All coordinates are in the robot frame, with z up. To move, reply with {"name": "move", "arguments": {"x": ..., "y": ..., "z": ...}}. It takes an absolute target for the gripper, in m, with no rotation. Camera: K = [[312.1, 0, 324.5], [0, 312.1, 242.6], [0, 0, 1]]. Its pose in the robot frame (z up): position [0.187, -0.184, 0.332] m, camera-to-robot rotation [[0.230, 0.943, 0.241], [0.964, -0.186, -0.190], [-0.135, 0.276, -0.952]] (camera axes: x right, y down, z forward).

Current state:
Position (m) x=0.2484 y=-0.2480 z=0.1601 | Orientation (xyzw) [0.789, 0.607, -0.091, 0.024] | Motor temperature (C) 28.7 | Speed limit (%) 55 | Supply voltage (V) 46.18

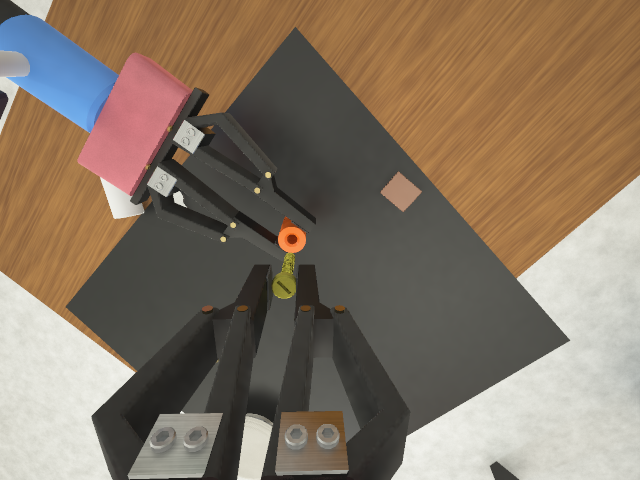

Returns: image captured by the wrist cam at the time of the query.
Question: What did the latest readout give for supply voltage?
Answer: 46.18 V

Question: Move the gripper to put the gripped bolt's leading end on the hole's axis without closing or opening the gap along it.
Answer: {"name": "move", "arguments": {"x": 0.2438, "y": -0.2468, "z": 0.1605}}

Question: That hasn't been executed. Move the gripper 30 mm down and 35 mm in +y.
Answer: {"name": "move", "arguments": {"x": 0.2484, "y": -0.2130, "z": 0.1301}}
